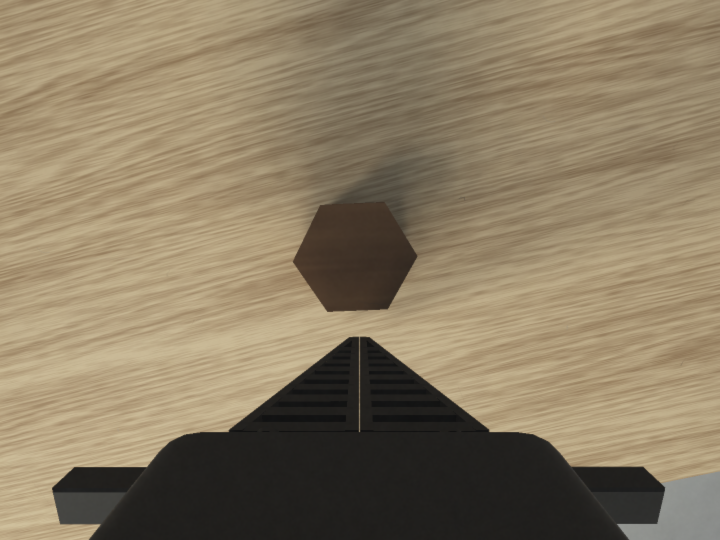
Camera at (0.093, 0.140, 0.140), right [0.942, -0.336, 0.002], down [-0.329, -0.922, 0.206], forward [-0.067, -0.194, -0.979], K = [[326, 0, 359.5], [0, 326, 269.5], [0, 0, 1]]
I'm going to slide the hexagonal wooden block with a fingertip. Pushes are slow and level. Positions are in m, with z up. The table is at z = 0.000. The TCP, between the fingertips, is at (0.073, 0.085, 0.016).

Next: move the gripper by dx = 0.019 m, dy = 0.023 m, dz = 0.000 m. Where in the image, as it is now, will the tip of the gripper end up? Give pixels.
(384, 279)

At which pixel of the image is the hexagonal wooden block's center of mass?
(355, 252)

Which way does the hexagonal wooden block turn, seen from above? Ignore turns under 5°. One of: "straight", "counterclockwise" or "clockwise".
counterclockwise
